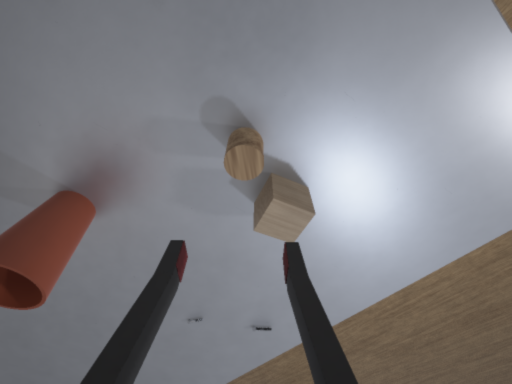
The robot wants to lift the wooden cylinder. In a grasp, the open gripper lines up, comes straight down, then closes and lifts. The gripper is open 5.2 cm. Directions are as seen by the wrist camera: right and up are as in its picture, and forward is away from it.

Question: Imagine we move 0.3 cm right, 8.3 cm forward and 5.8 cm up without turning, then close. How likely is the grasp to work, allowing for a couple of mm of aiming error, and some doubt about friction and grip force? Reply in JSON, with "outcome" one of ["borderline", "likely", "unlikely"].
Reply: {"outcome": "borderline"}
